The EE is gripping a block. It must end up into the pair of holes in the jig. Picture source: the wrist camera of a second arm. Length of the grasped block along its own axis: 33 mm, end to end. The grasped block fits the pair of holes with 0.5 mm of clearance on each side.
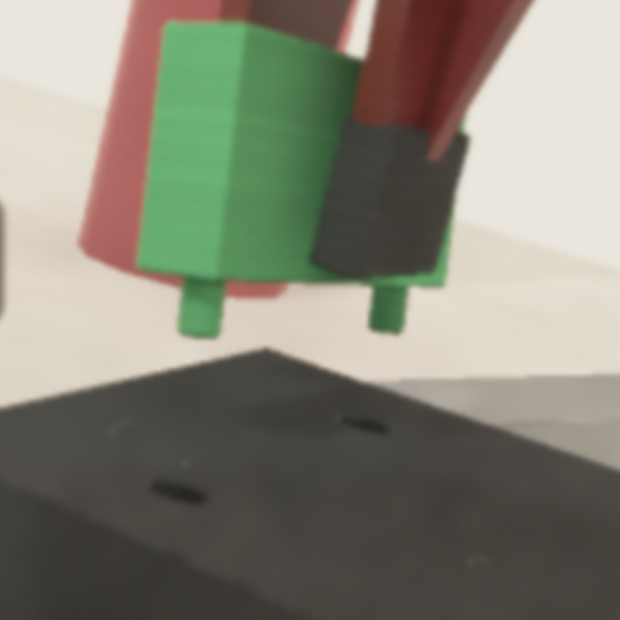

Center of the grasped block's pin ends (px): [300, 335]
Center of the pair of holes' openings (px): [281, 453]
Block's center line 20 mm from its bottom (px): [320, 169]
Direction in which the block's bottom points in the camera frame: [-0.11, 0.99, 0.06]
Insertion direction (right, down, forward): [-0.20, 0.96, 0.21]
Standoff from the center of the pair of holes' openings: 9.6 mm
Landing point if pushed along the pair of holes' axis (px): [281, 410]
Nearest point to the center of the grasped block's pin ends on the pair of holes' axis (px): [302, 371]
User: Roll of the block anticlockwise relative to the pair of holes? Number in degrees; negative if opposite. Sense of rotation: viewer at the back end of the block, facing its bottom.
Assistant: -4
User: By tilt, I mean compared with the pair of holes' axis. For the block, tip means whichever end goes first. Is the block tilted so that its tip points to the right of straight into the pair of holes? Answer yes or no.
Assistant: yes
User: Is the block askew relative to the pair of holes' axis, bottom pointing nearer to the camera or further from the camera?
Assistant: Nearer
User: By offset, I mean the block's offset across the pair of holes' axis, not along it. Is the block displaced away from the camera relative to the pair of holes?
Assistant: Yes
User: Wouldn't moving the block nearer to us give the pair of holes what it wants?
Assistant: Yes
